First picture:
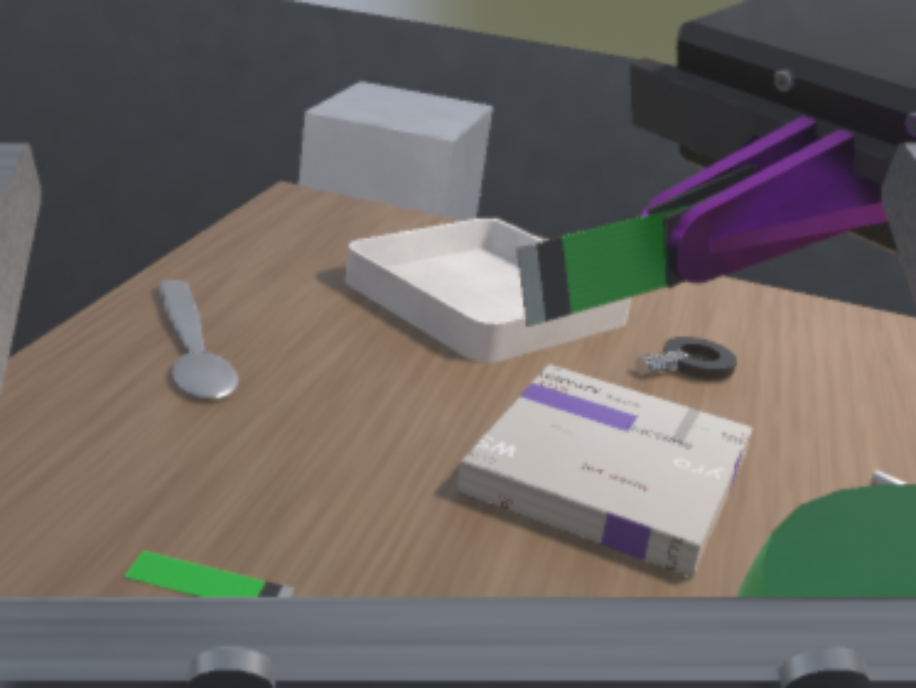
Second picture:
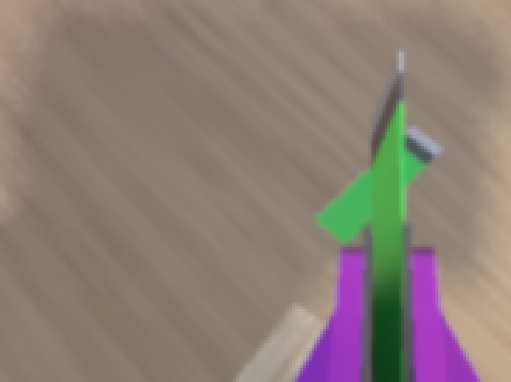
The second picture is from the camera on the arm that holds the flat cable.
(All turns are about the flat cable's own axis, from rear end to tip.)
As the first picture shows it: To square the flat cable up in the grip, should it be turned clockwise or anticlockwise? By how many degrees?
16.3° clockwise
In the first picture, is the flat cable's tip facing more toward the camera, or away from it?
Toward
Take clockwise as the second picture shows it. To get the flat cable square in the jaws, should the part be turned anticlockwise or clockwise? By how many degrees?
16.3° anticlockwise
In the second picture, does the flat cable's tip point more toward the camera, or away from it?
Away
